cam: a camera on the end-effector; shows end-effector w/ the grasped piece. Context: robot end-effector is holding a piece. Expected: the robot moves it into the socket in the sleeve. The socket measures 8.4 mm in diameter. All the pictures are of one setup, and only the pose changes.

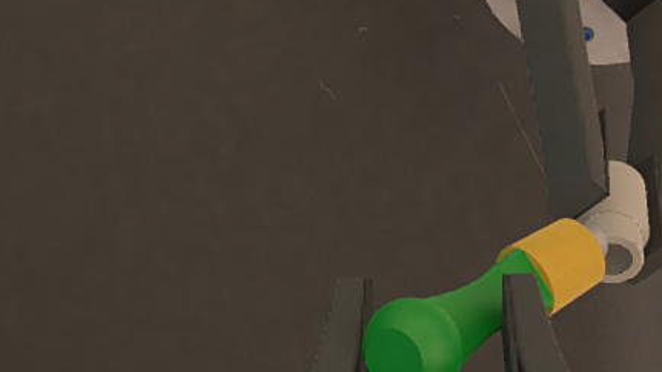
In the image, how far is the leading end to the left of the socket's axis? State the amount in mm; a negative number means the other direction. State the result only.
3.8
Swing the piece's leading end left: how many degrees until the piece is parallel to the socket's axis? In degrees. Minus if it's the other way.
22.9
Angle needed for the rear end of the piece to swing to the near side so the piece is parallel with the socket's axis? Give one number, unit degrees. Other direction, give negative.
-25.9
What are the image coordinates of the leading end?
[590, 243]
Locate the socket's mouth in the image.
[610, 259]
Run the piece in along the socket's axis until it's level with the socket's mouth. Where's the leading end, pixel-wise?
[590, 229]
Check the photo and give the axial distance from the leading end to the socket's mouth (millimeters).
4.4

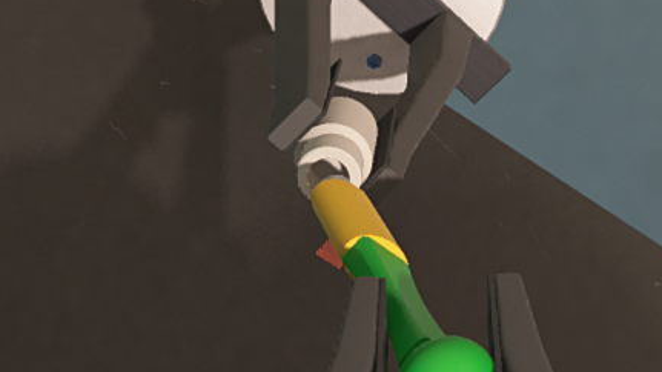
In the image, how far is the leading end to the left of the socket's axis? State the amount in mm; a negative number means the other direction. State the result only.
-1.7
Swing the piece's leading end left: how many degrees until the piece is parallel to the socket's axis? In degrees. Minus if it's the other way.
-19.9
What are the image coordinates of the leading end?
[334, 191]
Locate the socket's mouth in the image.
[328, 177]
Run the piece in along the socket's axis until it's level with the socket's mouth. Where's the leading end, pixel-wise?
[337, 178]
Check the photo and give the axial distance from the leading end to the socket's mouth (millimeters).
5.8

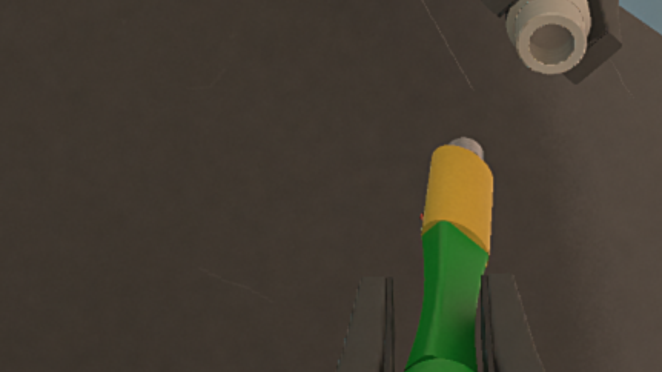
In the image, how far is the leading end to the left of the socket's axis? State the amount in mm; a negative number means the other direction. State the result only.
17.9
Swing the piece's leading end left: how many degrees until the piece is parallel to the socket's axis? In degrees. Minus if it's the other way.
3.4
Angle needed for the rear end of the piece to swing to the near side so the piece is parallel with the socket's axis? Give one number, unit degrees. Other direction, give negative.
-0.1
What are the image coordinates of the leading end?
[464, 152]
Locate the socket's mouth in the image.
[551, 44]
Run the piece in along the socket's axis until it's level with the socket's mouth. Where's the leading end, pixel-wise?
[464, 151]
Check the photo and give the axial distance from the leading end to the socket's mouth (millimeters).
0.4

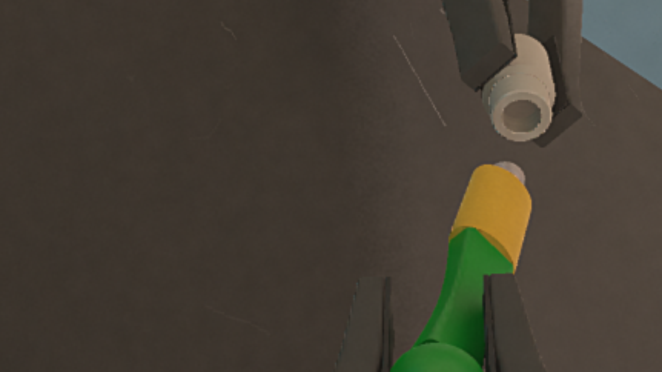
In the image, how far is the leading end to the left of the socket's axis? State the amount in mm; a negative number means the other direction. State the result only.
4.7
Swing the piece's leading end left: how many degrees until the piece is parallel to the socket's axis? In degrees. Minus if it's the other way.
11.7
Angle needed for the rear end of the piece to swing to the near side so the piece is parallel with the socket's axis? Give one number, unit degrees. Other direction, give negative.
-8.1
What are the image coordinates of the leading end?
[506, 177]
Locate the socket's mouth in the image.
[521, 116]
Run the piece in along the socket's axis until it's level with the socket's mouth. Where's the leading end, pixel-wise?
[499, 116]
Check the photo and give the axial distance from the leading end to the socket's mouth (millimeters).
22.4
